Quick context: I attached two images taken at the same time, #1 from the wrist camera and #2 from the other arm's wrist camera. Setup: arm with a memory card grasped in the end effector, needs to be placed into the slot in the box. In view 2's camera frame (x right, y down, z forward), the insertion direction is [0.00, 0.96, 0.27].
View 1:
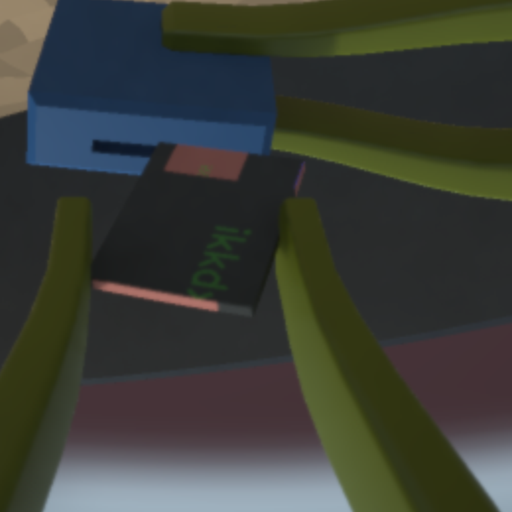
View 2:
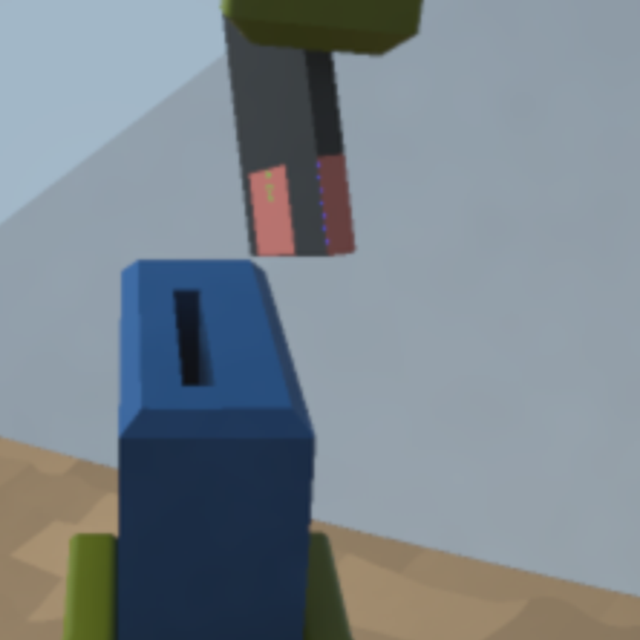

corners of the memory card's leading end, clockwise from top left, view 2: (250, 256), (273, 254), (356, 253), (328, 256)
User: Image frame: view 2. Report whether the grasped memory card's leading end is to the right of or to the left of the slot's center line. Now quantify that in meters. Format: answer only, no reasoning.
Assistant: right, 0.0087 m
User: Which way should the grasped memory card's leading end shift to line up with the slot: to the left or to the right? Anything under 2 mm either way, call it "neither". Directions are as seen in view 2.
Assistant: left
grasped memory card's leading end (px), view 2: (297, 255)
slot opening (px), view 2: (192, 333)
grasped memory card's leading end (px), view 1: (231, 155)
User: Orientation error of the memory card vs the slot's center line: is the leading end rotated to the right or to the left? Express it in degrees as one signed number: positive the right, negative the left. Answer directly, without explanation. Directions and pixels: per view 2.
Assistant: 7.9
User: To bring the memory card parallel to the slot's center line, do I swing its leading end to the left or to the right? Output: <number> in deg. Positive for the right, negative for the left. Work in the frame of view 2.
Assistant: -7.9
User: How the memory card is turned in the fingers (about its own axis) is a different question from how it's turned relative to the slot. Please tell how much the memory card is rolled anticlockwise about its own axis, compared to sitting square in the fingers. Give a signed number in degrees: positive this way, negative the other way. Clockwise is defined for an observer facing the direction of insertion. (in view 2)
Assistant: 7.1
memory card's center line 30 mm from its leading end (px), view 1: (171, 287)
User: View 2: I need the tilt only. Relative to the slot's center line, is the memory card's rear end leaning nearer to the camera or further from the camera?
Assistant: further
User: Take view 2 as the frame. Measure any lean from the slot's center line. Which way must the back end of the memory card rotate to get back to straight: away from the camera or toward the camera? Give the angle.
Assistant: Toward the camera, 15.5°
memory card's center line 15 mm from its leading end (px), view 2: (276, 68)
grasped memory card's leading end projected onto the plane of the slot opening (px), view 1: (229, 120)
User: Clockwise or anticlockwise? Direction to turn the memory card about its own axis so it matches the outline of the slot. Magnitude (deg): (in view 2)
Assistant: clockwise, 9.3°
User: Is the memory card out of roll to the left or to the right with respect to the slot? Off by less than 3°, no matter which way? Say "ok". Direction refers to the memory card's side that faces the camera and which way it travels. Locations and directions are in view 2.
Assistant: right
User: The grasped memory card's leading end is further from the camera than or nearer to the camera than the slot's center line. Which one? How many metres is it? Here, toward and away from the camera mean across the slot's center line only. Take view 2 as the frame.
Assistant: nearer, 0.0099 m
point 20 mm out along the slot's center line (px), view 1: (157, 224)
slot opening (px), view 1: (163, 152)
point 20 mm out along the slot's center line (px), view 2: (195, 111)
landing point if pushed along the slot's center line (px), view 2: (292, 378)
